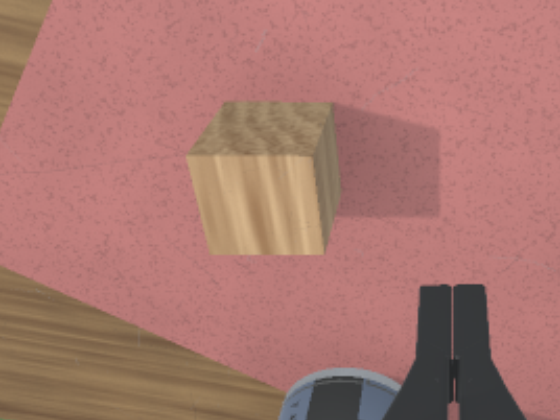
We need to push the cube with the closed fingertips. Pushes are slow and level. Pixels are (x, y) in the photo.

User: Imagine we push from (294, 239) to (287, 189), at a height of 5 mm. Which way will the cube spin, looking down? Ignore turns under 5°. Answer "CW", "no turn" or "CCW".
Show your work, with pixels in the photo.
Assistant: In the photo, it goes mostly up.
The center of mass is at (273, 176). Projected to the push's height, it's at (282, 155).
The push's line passes through the center of mass.
Pushing up, through the center of mass, slides it with almost no turn.
Answer: no turn
